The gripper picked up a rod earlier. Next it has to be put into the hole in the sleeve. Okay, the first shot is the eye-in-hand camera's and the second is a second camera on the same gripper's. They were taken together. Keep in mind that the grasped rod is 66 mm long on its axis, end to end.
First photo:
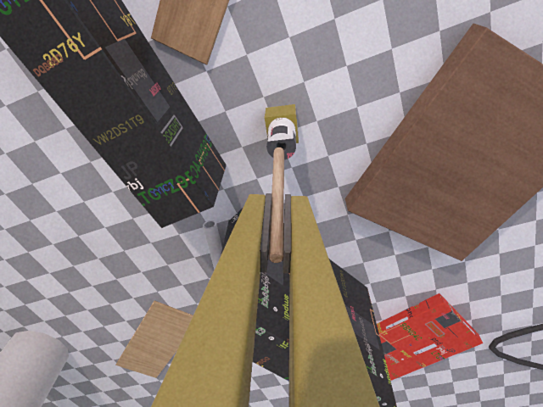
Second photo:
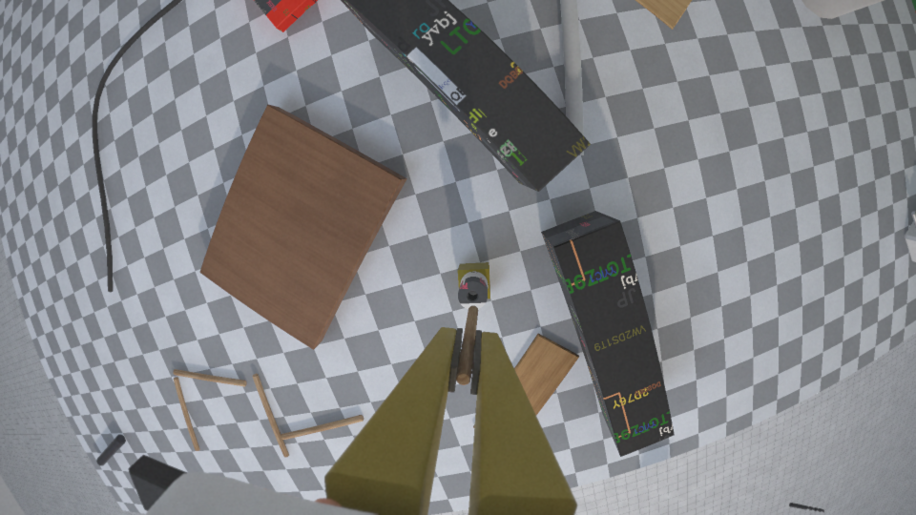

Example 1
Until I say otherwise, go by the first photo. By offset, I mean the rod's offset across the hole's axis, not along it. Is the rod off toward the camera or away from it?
toward
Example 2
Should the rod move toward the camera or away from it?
away
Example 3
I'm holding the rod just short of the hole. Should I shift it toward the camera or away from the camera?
I should shift it away from the camera.
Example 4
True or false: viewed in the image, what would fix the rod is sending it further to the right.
True
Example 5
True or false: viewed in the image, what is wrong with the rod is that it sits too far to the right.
False
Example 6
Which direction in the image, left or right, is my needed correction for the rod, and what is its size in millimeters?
Right, 1.0 mm
